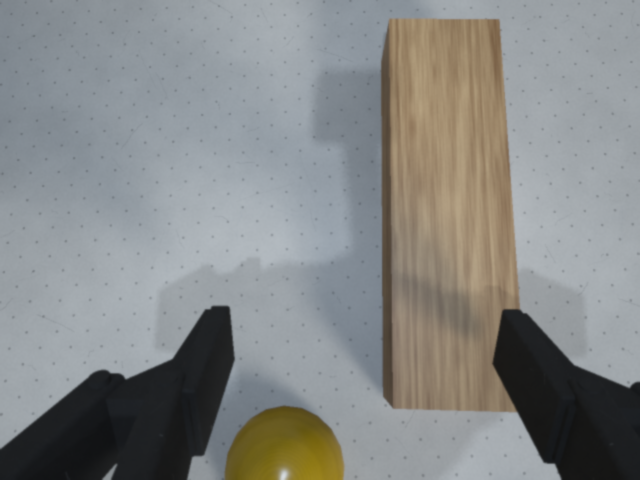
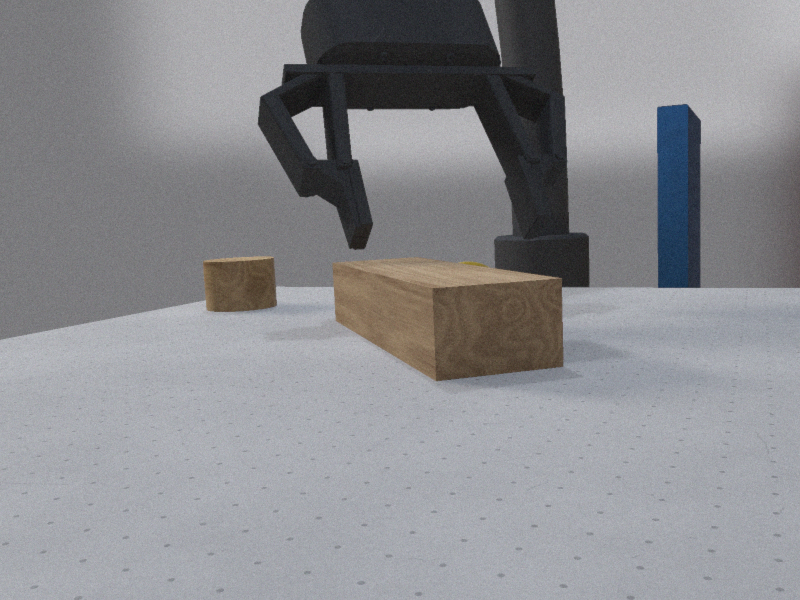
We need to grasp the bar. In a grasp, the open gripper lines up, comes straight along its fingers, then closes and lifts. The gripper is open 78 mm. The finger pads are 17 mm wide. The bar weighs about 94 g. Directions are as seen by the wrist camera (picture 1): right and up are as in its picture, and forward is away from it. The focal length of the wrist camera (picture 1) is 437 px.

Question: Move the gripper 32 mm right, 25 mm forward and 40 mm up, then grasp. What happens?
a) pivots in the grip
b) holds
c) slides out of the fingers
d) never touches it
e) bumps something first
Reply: b

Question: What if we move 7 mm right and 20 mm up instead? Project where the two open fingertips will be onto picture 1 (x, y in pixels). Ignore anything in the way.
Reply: (257, 265) and (520, 267)

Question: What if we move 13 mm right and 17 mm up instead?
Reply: (275, 275) and (539, 278)

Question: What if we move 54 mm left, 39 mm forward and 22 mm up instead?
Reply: (114, 256) and (315, 258)

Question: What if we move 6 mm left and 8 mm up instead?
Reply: (214, 306) and (477, 309)

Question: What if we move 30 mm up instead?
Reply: (232, 231) and (496, 233)

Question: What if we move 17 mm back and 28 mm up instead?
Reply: (219, 240) and (524, 243)
